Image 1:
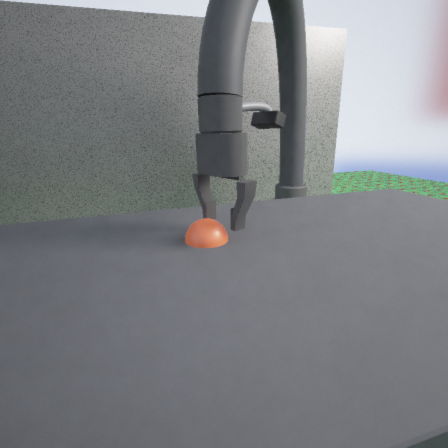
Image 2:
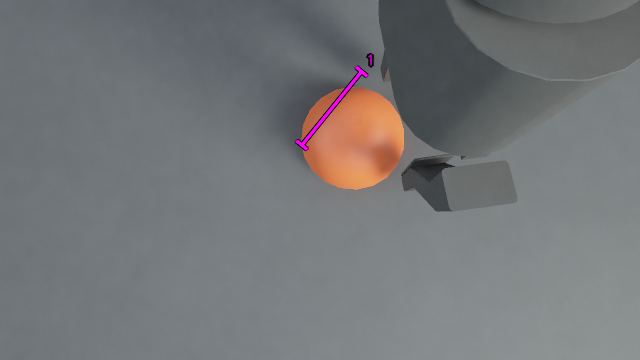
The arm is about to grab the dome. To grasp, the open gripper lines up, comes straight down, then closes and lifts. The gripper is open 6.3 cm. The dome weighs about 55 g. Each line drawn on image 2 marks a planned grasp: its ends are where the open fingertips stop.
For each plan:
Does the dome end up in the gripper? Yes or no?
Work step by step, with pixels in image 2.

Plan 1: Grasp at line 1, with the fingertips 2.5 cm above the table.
Open fingertips: (301, 145) and (361, 71)
Way in: clear.
The fingers overlap it by 0.9 cm from their tips.
They meet a corner or a slope.
That's too steep for friction to hold.
Answer: No
